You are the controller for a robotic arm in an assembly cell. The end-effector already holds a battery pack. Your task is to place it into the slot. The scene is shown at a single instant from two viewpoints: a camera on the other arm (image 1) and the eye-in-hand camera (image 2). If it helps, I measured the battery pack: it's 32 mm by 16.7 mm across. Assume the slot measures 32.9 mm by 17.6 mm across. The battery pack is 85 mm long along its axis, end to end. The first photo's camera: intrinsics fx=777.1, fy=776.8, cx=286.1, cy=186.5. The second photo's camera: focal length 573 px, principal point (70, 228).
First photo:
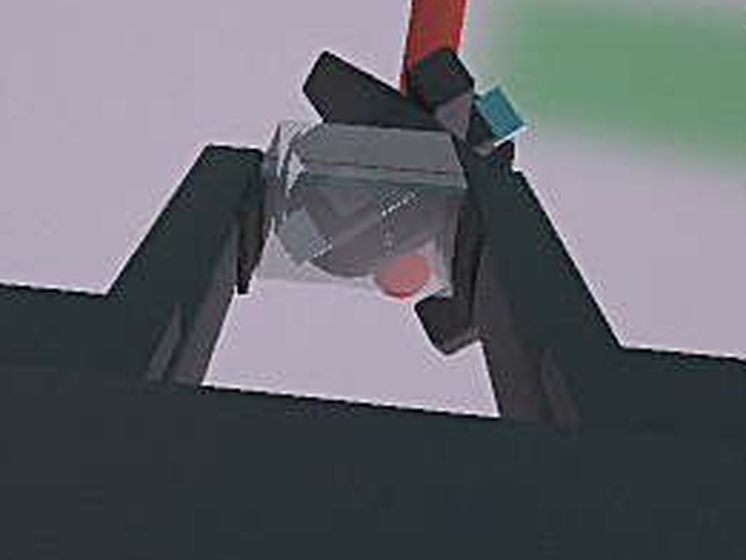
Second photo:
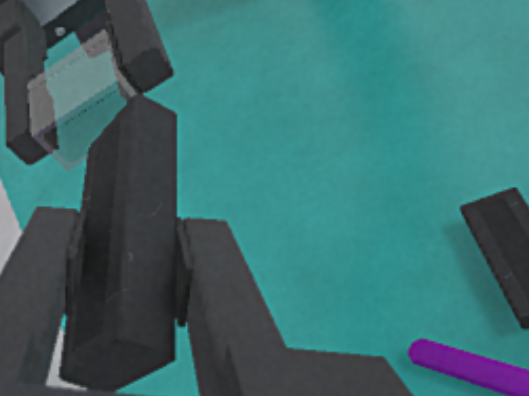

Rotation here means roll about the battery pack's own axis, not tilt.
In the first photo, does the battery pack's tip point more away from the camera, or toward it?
toward
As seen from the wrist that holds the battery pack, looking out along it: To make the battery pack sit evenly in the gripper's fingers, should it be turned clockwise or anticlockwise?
anticlockwise
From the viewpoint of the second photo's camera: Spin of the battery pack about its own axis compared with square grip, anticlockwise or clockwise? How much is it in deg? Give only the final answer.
clockwise, 30°
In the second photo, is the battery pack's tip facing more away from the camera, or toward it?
away
